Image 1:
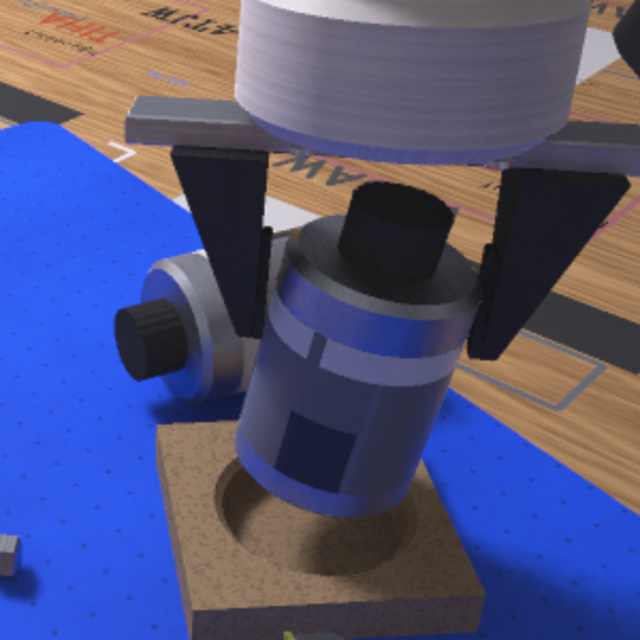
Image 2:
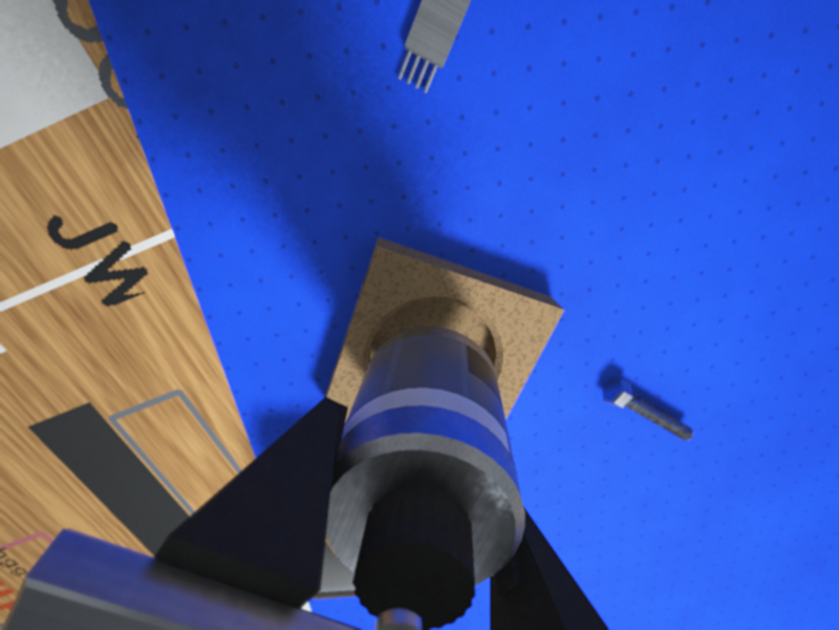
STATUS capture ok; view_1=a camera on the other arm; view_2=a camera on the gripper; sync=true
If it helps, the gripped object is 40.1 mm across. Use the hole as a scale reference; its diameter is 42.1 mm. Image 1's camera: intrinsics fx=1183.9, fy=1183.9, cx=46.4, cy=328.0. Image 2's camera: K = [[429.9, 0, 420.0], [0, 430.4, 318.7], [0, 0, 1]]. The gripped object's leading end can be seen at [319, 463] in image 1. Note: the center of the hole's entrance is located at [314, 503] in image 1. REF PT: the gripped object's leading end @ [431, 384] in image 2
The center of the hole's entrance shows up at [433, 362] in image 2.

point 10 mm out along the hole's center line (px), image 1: [318, 469]
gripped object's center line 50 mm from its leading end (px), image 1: [379, 276]
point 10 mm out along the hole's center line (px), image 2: [437, 378]
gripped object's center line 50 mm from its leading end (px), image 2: [420, 509]
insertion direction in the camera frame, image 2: [-0.07, -0.40, 0.91]
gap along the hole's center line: 9.6 mm
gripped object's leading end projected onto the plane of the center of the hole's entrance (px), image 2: [428, 368]
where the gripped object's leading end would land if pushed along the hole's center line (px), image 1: [315, 495]
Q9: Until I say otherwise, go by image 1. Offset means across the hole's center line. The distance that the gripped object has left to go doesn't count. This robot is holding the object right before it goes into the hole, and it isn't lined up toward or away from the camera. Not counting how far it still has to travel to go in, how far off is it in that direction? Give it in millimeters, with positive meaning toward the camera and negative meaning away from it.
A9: -2.8 mm
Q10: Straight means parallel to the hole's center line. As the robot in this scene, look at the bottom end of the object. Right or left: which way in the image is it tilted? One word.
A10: left
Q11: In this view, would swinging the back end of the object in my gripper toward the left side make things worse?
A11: No
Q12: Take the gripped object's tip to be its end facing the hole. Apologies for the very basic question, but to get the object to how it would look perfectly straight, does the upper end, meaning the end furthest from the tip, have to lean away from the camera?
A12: No
